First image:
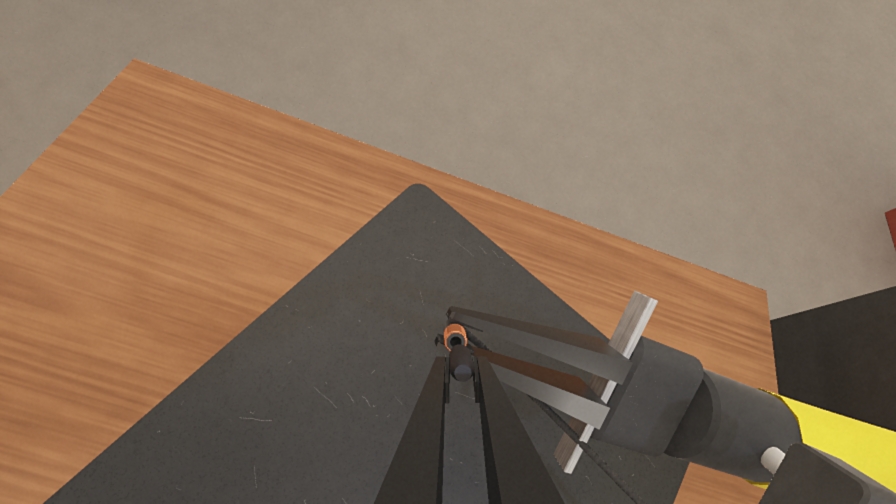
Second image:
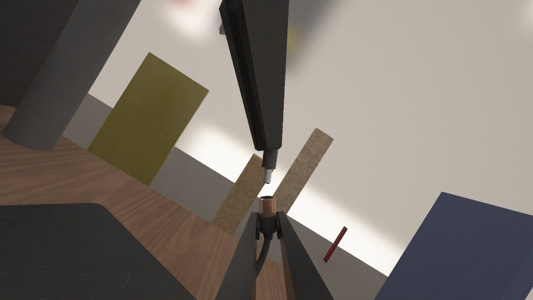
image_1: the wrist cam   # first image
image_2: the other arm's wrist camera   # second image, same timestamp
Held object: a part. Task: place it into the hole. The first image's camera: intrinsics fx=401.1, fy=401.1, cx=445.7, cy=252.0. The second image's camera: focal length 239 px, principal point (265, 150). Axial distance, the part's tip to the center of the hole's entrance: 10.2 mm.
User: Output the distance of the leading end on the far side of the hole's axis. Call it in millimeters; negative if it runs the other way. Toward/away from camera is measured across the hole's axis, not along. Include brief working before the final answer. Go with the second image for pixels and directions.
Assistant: The second image: leading end at (266, 183), hole at (267, 197)
The first image: leading end at (459, 350), hole at (455, 342)
Let g be the gap along the axis, d the offset away from the second image's camera, and s the offset to the right in the second image
s ≈ -0.2 mm
In the second image it looks 9.7 mm out along the axis: 0.97 g + 0.23 d = 9.7
In the first image it looks 1.0 mm across the axis (right is positive): -0.85 d + 0.53 s = 1.0
Solving: g = 10.3 mm, d = -1.3 mm
Answer: -1.3

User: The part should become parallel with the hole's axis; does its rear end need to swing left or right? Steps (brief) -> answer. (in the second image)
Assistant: Leading end at (266, 183)
20 mm back along its center line: (270, 155)
If it were straight, that would be at (265, 155)
The difference has a component of 4.6 px right
At about 1.42 px/mm, that's 4.6 / 1.42 = 3.2 mm
Its rear end leans asin(3.2 / 20) = 9° that way, so its leading end points left
Answer: left

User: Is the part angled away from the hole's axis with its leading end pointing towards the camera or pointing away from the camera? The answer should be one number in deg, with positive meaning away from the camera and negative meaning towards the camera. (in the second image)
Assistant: -6
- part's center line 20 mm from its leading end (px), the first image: (460, 359)
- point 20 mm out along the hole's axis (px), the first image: (458, 357)
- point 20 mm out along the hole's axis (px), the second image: (266, 169)
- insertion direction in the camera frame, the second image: [0.03, 1.00, 0.03]
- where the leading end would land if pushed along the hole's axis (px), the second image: (266, 197)
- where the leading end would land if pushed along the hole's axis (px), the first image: (457, 343)
